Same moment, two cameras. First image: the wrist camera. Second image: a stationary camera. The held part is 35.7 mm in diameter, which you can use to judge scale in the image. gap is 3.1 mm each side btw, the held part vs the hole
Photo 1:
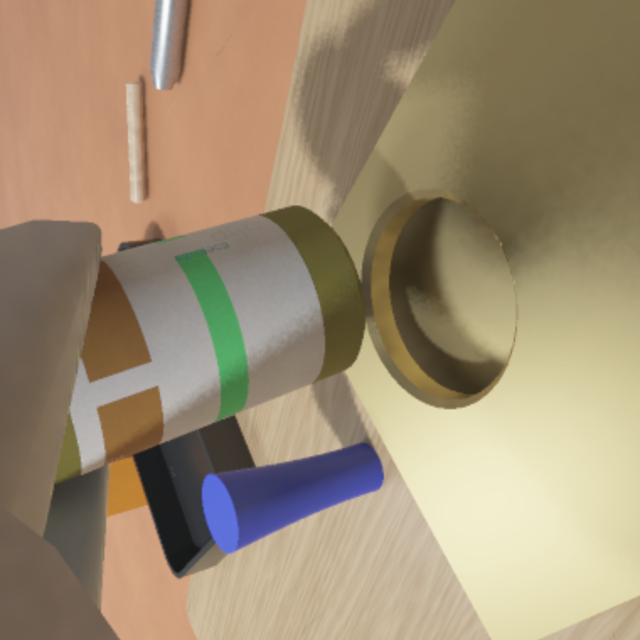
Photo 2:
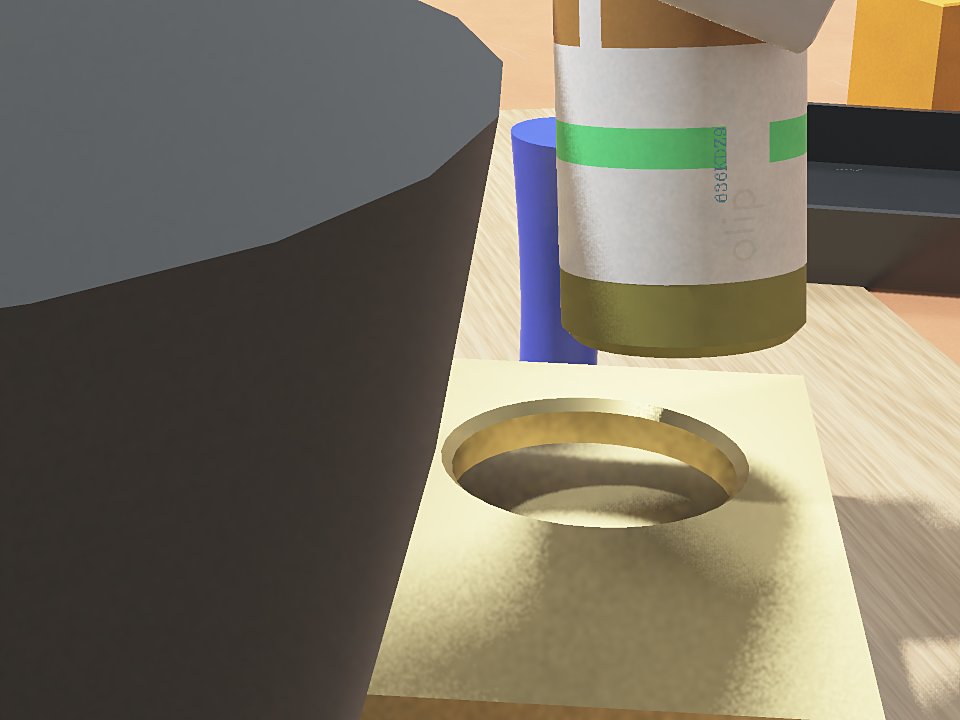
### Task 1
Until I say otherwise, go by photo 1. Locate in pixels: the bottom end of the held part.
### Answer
(320, 287)

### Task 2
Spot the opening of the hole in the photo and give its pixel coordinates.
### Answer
(428, 300)

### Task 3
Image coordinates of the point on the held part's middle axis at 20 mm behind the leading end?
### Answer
(234, 315)

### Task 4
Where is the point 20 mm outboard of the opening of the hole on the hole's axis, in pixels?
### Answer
(350, 315)

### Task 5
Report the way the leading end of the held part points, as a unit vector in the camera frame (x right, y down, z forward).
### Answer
[0.87, -0.29, 0.40]

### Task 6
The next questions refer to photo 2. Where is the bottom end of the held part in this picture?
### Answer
(683, 333)

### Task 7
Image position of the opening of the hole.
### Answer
(594, 457)

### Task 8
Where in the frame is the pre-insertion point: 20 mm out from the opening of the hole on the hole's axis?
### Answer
(601, 330)

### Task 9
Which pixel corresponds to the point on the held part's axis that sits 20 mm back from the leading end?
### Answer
(681, 198)

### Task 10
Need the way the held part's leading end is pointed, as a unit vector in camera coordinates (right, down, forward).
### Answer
[0.03, 0.97, 0.23]

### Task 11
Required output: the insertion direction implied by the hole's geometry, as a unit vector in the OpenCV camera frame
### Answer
[-0.03, 0.93, 0.37]

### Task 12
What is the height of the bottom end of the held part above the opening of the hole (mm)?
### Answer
17.5

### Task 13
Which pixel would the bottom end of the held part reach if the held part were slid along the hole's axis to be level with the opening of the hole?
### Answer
(675, 442)

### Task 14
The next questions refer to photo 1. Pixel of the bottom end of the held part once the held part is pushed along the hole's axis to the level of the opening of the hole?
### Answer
(385, 277)

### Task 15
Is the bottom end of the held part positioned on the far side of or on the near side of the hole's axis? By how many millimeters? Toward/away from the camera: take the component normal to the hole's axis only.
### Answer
12.4 mm to the far side

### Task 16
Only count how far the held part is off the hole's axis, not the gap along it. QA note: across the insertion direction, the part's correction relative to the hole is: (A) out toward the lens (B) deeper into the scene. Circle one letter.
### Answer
A

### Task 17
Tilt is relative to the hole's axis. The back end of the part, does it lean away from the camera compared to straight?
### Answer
Yes

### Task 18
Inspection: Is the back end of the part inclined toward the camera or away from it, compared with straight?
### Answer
The back end is inclined 5° away from the camera.

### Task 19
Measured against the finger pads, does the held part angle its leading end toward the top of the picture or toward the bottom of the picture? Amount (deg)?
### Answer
10° up

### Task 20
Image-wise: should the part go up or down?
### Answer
Down

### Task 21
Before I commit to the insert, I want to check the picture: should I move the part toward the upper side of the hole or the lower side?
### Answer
Move it toward the lower side in the picture.
